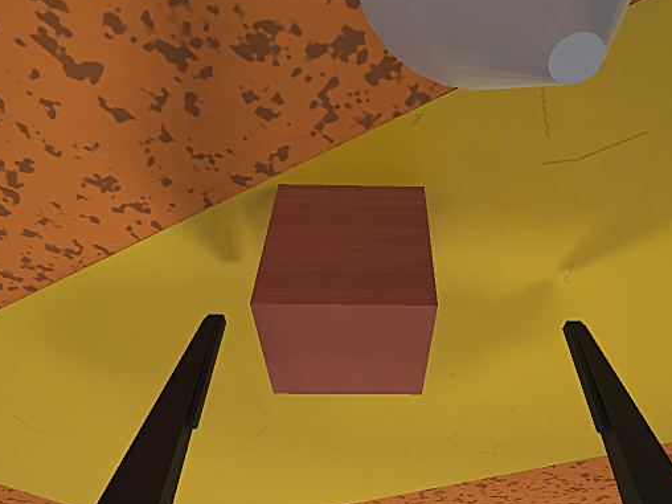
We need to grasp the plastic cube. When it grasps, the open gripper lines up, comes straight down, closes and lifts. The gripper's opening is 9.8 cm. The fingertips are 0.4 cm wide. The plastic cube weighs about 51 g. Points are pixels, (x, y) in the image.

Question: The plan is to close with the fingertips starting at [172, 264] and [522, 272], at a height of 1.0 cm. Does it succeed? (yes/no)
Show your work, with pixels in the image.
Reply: Way in: clear.
The fingers overlap it by 2.8 cm from their tips.
Width at the pads: 3.8 cm
Once gripped, the pads press on it head-on.
Weight: about 51 g
Center of mass: [349, 288], 0.3 cm horizontally from the middle of where it's gripped
The pads can hold that.
Answer: yes
